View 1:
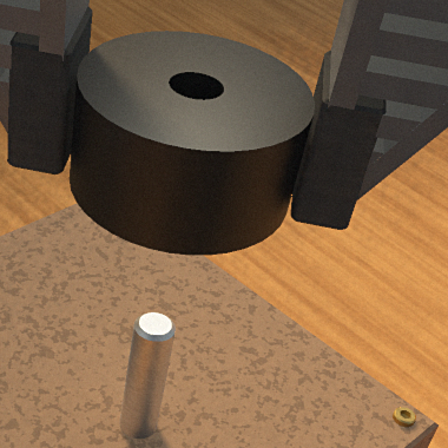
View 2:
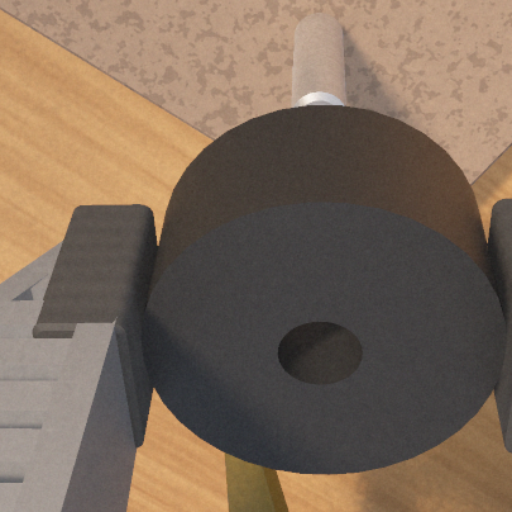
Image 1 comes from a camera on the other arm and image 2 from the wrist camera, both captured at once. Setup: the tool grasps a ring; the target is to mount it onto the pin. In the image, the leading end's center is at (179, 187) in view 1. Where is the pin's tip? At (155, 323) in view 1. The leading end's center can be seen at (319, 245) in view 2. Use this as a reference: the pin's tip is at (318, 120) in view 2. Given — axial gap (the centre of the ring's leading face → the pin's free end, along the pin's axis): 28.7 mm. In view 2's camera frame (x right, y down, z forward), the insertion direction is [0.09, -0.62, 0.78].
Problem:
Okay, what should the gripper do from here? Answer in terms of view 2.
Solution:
It's lined up and straight, so guide it straight on.
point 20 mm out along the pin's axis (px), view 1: (171, 233)
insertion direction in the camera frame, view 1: [-0.11, 0.74, 0.67]
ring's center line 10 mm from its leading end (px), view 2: (319, 303)
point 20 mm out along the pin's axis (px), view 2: (319, 203)
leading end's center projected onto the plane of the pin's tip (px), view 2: (318, 118)
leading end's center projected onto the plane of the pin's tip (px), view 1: (155, 322)
